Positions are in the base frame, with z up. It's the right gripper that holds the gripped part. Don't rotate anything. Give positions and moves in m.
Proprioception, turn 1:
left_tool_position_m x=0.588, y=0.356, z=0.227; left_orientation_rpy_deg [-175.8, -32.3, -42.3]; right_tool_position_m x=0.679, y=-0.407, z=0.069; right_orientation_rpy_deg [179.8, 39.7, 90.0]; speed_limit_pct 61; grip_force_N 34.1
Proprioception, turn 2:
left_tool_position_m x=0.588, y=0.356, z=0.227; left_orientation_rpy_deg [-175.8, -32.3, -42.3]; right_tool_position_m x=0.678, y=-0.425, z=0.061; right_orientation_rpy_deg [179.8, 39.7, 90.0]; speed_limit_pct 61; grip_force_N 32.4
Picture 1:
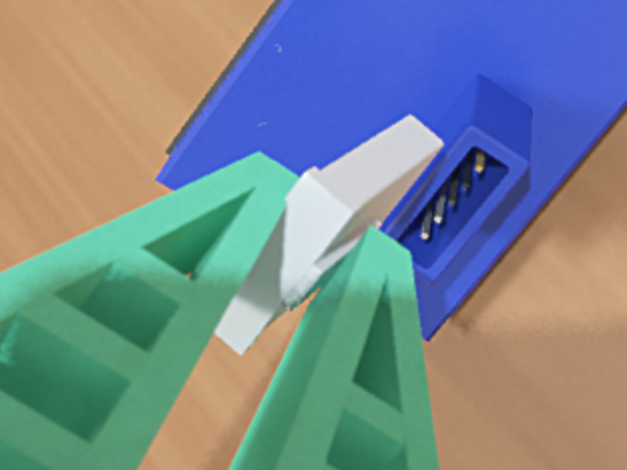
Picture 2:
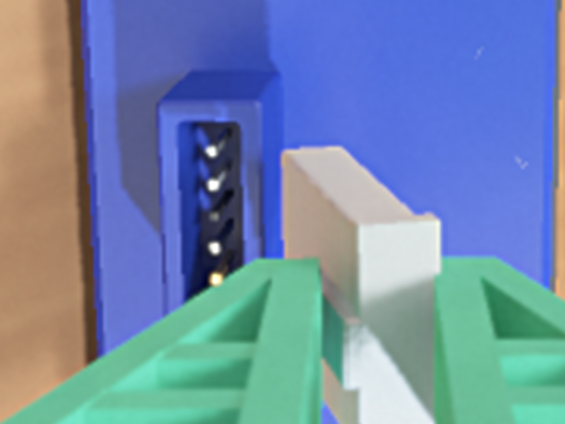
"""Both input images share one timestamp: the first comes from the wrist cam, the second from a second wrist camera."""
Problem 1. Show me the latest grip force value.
32.4 N
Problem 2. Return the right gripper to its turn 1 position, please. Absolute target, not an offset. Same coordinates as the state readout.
x=0.679, y=-0.407, z=0.069
